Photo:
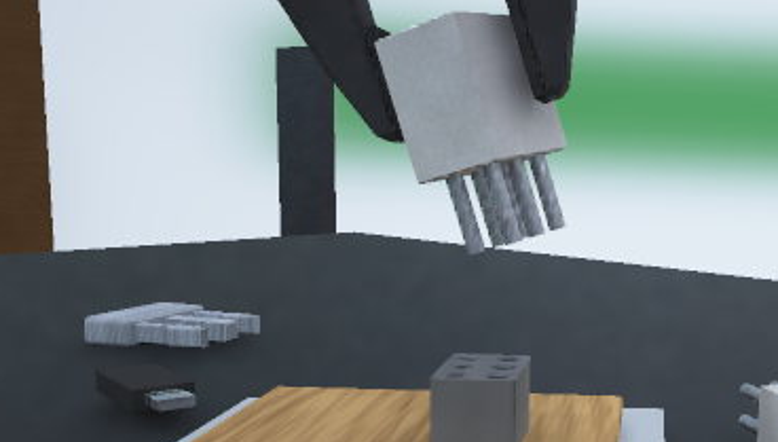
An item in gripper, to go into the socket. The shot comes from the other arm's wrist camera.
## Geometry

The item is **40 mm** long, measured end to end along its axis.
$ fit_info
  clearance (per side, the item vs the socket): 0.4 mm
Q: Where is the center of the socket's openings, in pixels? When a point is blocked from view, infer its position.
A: (482, 366)
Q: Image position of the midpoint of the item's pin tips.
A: (518, 240)
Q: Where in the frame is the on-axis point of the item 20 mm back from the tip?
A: (486, 134)
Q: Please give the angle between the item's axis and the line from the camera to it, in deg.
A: 88.8°
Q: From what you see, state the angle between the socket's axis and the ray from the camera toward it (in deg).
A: 77.7°
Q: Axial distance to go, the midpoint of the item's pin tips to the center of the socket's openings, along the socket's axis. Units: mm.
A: 26.5 mm
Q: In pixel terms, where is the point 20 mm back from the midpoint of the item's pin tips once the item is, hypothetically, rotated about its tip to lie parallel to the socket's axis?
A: (519, 130)
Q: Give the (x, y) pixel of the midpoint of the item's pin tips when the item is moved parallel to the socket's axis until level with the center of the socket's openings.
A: (517, 381)
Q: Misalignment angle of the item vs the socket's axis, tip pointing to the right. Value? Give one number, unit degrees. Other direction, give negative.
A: 17.1
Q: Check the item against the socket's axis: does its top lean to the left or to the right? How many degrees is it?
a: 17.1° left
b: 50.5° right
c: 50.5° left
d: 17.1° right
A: a
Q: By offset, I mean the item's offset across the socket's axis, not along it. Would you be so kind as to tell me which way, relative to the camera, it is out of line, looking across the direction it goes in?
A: Toward the camera
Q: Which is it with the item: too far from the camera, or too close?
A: Too close to the camera, 12.8 mm.
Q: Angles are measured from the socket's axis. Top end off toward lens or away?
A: away
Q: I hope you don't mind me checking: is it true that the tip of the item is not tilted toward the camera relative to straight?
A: No
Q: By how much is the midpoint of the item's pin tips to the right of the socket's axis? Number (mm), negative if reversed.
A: 6.6
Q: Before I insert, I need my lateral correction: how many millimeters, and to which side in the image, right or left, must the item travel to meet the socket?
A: 6.6 mm, left
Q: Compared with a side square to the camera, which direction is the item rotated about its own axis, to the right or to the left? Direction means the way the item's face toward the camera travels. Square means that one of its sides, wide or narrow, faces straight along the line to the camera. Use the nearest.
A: left
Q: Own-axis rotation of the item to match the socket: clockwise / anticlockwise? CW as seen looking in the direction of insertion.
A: anticlockwise
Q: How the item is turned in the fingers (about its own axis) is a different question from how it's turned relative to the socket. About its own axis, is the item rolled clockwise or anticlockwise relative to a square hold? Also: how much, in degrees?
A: clockwise, 23.7°
